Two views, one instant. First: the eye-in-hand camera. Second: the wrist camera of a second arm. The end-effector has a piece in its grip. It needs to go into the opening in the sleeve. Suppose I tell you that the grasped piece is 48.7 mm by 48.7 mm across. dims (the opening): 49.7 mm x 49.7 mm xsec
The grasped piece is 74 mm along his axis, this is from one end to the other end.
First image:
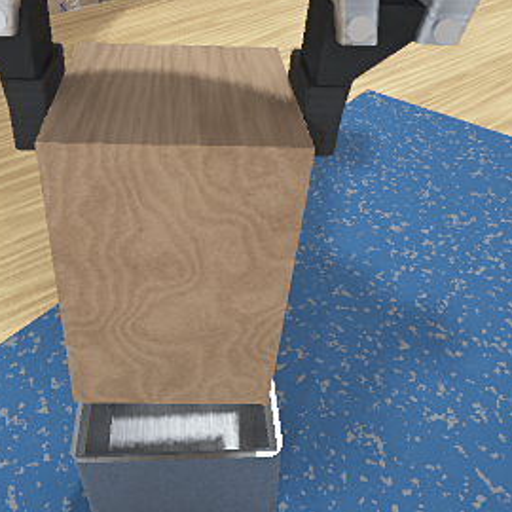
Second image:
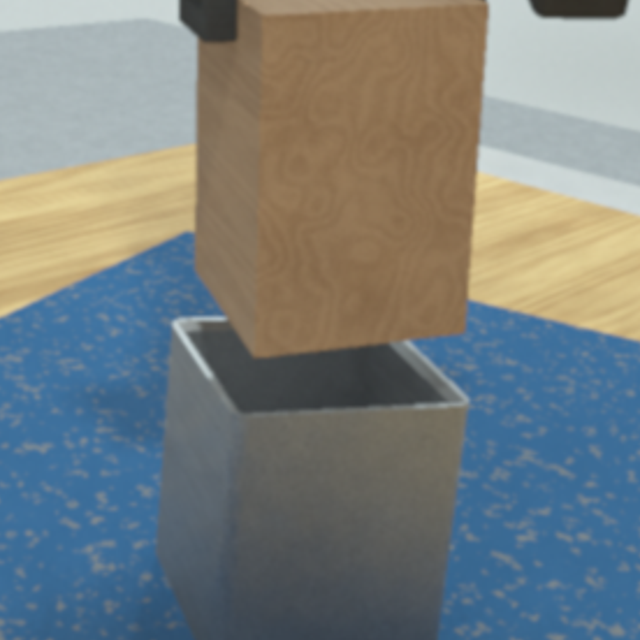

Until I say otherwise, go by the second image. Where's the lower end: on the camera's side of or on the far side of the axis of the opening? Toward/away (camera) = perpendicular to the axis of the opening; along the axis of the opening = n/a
camera's side

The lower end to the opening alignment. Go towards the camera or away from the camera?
away
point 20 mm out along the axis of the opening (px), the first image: (171, 325)
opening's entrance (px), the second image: (313, 359)
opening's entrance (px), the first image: (176, 368)
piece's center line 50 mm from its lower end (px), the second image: (331, 93)
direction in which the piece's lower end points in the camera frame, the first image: [-0.03, 0.81, 0.59]

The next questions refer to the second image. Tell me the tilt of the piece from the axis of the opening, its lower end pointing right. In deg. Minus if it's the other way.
3

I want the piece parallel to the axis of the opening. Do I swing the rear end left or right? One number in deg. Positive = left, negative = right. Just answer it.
-3
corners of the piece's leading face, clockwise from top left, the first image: (97, 270), (249, 272), (268, 404), (73, 403)
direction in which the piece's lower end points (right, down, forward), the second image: [-0.01, 0.95, 0.31]
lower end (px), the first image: (172, 329)
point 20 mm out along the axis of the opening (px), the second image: (321, 279)
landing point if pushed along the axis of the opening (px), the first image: (176, 362)
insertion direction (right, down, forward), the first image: [0.05, 0.78, 0.63]
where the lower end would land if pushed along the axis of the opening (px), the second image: (317, 362)
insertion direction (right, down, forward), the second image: [-0.07, 0.97, 0.25]
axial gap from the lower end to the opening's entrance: 15.5 mm

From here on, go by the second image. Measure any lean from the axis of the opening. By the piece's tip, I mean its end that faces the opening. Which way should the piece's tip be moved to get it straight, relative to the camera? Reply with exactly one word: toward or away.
toward

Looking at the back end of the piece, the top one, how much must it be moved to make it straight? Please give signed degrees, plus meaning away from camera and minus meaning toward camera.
+4°
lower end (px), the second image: (323, 300)
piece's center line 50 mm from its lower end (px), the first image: (175, 184)
